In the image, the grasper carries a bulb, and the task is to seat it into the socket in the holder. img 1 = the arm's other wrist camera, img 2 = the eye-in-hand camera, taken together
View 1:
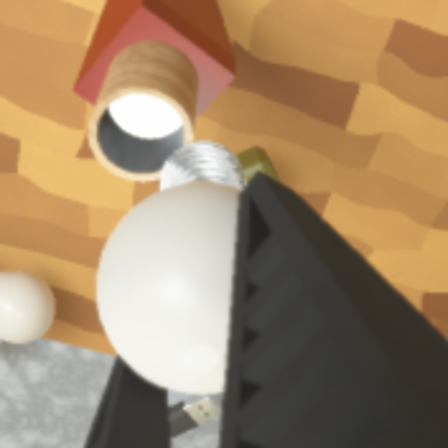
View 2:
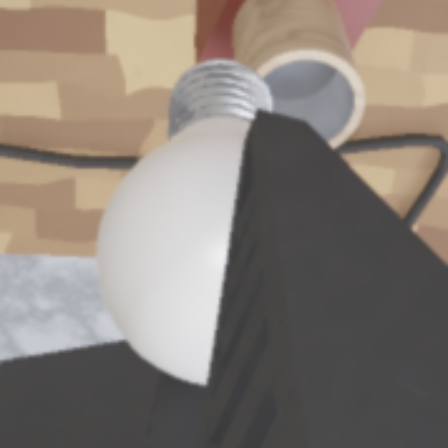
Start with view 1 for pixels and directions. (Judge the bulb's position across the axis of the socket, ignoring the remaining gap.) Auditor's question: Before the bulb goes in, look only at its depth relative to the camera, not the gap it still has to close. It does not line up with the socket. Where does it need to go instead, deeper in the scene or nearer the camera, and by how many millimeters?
Nearer the camera, 4.3 mm

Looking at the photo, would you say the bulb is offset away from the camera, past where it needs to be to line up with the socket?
Yes

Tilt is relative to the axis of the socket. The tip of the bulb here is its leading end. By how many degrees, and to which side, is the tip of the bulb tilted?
2° to the left

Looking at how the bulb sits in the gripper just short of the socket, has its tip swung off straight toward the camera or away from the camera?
Its tip has swung 2° away from the camera.

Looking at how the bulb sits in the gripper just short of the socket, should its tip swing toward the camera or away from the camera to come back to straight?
Its tip should swing 2° toward the camera.

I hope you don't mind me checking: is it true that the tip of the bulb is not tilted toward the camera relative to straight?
Yes

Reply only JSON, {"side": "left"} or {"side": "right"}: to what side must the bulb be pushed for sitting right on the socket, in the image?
{"side": "left"}

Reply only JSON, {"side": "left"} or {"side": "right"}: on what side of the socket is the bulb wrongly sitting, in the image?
{"side": "right"}
